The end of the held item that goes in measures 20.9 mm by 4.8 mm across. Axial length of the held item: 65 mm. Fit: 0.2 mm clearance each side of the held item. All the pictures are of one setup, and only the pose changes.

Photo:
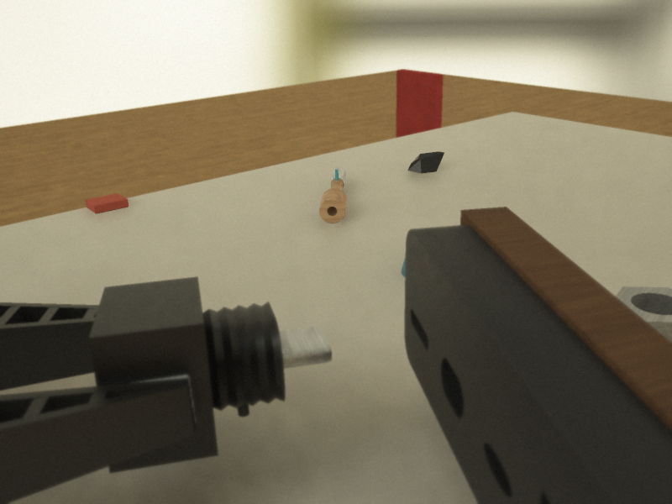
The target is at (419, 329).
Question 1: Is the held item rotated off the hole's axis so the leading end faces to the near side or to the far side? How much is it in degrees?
4 degrees to the far side

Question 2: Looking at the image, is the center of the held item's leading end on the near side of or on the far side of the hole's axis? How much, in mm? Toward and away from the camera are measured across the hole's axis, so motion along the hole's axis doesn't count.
0.9 mm to the far side

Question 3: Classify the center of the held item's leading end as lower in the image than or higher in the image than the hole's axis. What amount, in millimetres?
1.6 mm lower

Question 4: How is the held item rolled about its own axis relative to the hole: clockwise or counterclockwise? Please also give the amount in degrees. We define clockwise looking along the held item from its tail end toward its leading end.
7 degrees counterclockwise

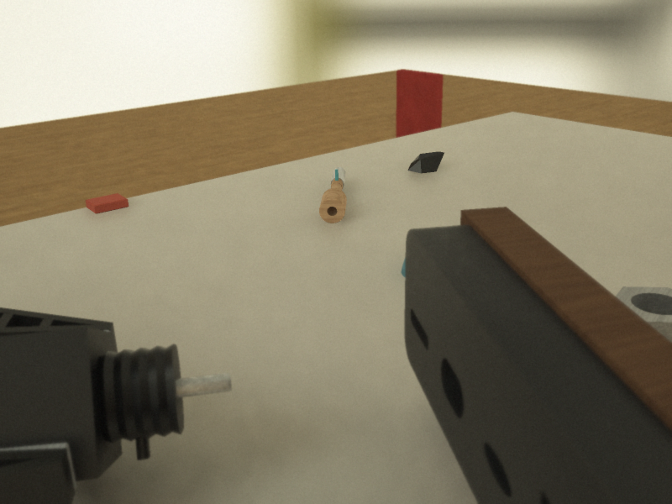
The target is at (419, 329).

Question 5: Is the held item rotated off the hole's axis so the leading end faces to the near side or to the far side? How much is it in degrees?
2 degrees to the far side

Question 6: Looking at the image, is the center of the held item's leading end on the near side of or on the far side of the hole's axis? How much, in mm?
0.2 mm to the near side

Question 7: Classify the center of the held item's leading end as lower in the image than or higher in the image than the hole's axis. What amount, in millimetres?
10.2 mm lower

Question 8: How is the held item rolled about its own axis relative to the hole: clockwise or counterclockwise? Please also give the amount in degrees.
30 degrees counterclockwise

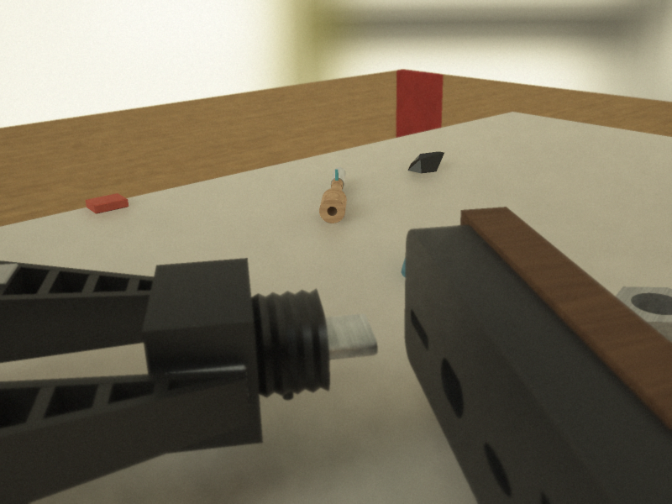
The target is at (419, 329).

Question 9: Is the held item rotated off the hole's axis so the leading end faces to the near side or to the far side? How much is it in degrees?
0 degrees

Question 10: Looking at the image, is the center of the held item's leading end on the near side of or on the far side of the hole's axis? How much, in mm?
0.0 mm

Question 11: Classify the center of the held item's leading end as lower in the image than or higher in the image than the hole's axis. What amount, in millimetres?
0.0 mm

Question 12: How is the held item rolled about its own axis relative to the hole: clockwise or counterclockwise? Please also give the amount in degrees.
0 degrees

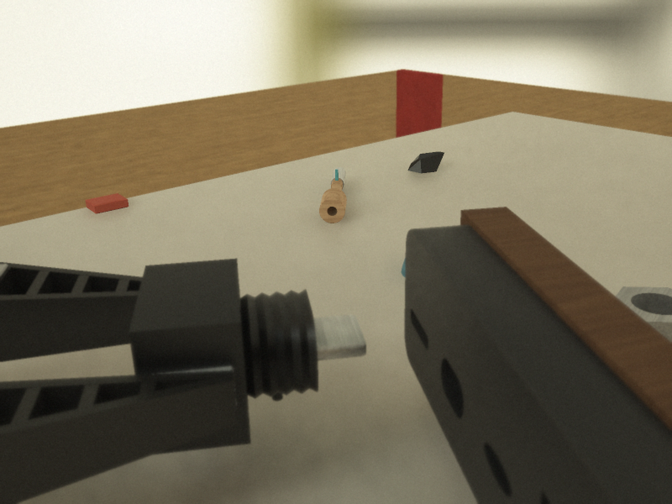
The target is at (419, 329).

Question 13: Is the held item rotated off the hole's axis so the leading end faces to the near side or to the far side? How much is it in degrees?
0 degrees

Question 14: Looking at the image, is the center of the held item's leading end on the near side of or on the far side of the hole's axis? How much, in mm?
0.1 mm to the near side

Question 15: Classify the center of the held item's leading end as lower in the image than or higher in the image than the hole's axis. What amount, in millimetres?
0.1 mm higher

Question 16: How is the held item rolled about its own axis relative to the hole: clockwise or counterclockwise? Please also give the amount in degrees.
0 degrees

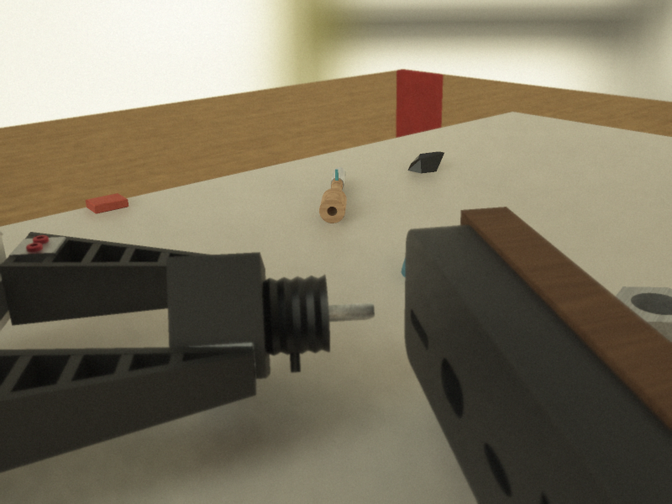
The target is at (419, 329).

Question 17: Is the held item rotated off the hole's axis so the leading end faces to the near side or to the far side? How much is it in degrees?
3 degrees to the near side

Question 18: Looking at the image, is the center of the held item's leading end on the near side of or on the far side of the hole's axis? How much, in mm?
21.7 mm to the far side

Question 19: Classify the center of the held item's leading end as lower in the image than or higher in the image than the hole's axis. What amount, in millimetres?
7.1 mm higher

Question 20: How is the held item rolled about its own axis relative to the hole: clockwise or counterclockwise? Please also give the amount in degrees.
30 degrees counterclockwise

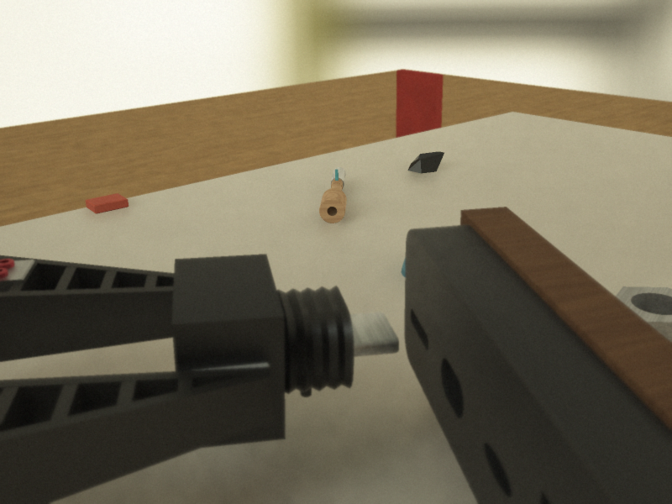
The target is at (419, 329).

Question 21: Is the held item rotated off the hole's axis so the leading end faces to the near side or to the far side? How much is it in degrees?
3 degrees to the far side

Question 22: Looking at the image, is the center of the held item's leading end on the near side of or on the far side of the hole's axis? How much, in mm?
0.0 mm

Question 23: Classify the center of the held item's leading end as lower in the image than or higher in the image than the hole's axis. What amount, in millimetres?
0.0 mm

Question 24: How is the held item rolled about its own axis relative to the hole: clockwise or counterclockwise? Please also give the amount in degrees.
0 degrees

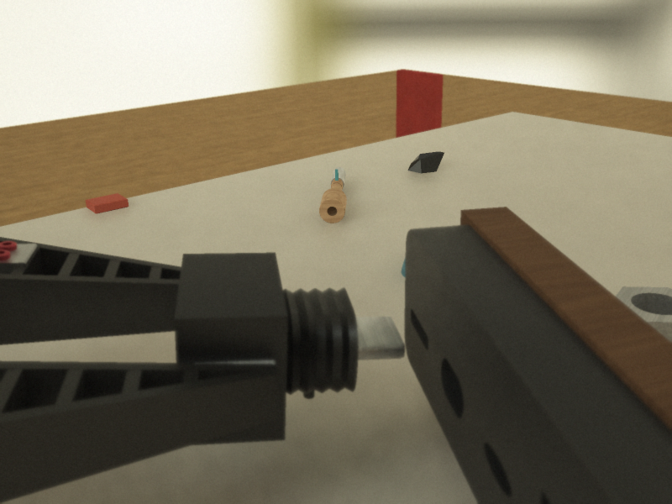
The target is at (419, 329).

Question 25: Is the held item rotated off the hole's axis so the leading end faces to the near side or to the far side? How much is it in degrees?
2 degrees to the far side

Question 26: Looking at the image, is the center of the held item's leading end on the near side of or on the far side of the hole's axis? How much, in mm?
3.1 mm to the near side

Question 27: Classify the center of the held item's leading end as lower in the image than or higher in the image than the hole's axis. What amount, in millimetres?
1.6 mm lower

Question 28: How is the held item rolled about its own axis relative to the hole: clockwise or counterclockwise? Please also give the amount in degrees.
0 degrees

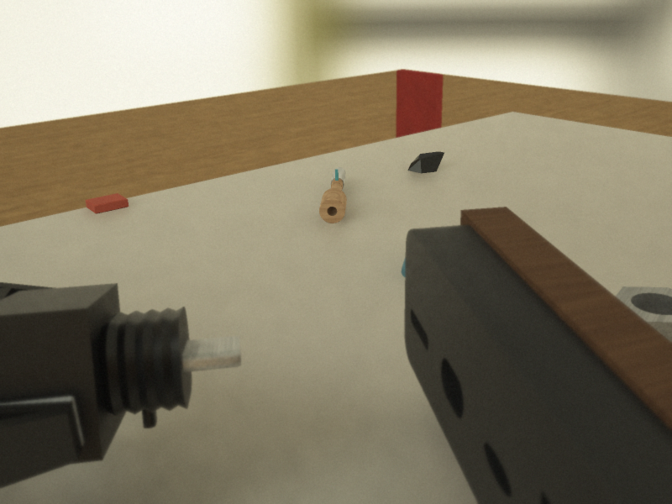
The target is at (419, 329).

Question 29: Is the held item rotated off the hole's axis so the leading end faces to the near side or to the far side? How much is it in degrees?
0 degrees

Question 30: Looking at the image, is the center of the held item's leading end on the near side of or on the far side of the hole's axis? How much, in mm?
12.1 mm to the near side

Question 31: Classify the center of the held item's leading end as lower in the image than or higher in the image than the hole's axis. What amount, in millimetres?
1.3 mm lower

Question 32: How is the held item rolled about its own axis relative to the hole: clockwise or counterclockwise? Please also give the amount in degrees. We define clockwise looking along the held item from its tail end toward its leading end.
16 degrees counterclockwise
